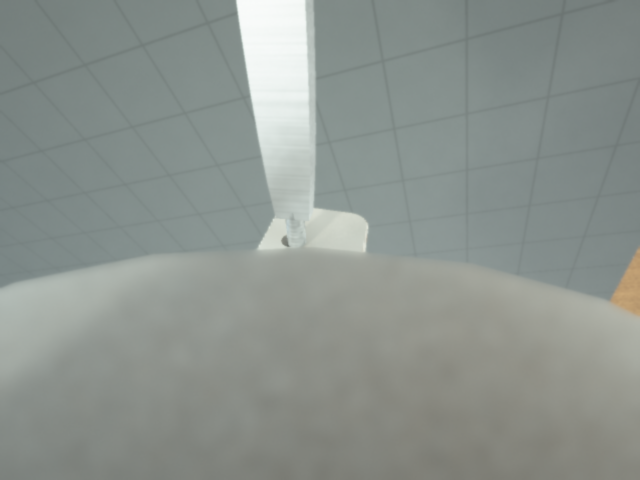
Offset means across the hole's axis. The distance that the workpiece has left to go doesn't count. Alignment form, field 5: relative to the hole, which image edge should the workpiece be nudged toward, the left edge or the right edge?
Left edge

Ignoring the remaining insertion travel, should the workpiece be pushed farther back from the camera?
Yes.

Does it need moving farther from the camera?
Yes.

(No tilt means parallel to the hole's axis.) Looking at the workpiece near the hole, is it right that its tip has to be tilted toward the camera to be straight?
No

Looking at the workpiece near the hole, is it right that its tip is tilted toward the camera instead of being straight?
Yes
